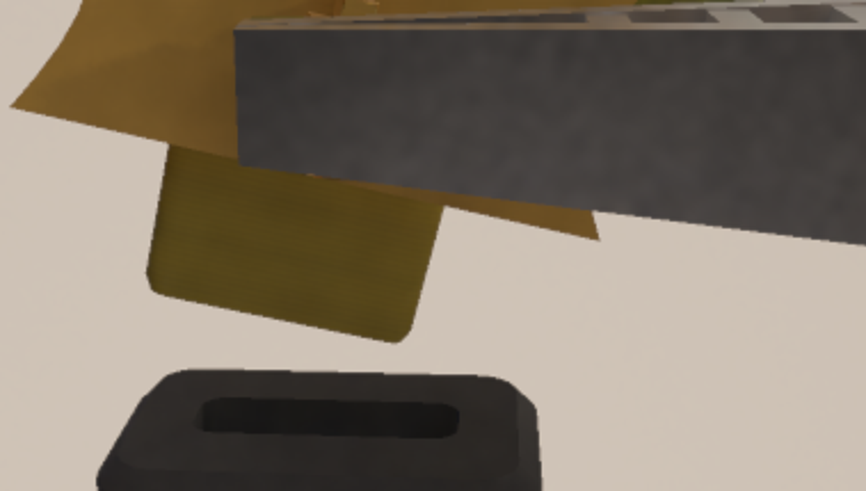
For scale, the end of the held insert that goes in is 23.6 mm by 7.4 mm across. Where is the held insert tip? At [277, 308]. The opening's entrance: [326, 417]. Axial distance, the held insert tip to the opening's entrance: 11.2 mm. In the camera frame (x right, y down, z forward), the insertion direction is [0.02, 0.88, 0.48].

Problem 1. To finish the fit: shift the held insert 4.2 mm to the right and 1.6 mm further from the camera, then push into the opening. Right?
Not yet. Tilt the held insert's tail end 14.2 degrees to the left and 3.2 degrees nearer to the camera, pivoting on its leading end. Twist it 9.9 degrees clockwise, as seen from its tail end. Then make that move, and guide it straight in.
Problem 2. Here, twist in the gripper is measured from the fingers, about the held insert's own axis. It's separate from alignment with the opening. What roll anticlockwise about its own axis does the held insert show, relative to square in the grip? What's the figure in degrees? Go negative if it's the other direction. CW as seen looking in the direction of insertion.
+9.3
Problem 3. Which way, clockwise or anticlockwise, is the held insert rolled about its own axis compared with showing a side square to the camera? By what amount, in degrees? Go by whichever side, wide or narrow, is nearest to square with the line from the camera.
Anticlockwise, 5.5 degrees
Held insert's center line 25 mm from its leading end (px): [343, 11]
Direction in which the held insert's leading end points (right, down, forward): [-0.23, 0.88, 0.42]
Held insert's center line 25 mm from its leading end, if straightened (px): [266, 4]
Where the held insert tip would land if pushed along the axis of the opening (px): [281, 425]
